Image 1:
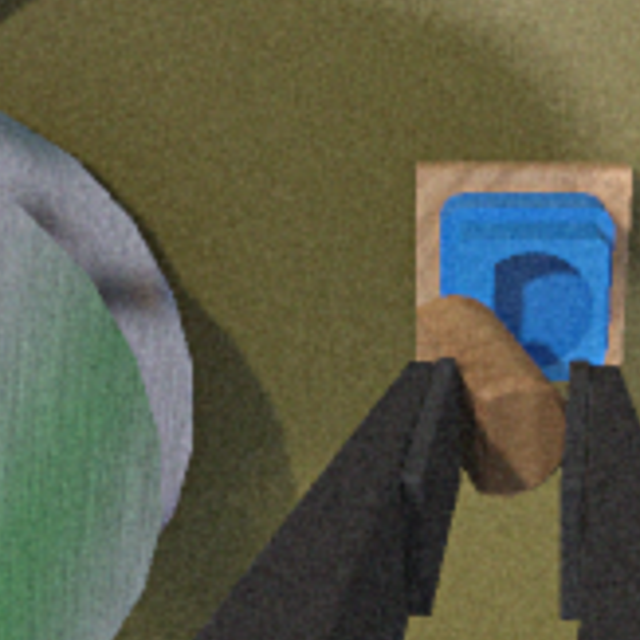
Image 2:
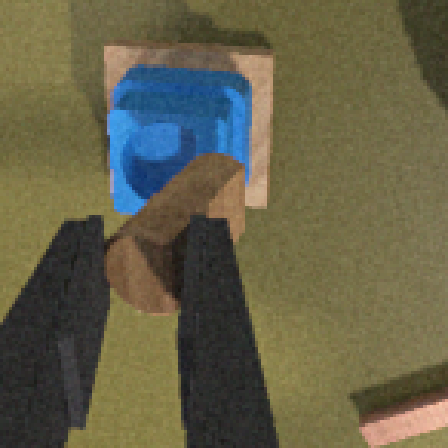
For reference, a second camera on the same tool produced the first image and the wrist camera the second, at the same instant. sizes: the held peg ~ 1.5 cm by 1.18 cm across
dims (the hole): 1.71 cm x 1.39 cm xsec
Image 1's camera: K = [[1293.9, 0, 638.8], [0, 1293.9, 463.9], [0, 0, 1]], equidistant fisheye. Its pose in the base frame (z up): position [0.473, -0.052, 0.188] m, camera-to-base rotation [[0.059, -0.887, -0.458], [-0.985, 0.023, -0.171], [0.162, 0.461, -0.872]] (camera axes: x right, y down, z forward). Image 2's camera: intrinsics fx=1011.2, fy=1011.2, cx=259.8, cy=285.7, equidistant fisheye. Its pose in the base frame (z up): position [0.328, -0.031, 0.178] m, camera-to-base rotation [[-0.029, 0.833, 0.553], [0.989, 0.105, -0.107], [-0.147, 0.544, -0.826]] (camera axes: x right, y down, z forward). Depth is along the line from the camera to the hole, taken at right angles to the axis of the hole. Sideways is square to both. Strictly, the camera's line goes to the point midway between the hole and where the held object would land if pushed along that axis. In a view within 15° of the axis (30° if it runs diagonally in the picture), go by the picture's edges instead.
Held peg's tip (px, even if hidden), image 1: (446, 345)
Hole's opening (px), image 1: (531, 311)
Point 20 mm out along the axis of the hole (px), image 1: (545, 368)
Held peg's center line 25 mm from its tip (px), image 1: (503, 427)
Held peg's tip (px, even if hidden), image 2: (224, 191)
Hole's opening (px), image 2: (167, 166)
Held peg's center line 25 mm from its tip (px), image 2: (156, 262)
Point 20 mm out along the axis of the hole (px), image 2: (139, 221)
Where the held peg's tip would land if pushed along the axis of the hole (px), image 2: (233, 166)
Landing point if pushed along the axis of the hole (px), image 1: (445, 320)
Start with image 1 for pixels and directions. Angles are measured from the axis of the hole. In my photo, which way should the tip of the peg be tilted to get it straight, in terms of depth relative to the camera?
Away from the camera
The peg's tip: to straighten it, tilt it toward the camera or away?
Away, by 2.8°.
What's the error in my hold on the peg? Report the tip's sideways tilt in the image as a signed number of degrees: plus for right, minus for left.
-13.3°
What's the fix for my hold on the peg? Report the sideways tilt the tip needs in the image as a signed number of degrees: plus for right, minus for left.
13.3°
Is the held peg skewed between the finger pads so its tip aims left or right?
Left
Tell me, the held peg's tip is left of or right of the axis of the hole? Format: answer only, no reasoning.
Left
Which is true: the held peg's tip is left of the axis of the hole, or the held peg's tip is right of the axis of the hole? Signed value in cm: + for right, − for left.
-1.20
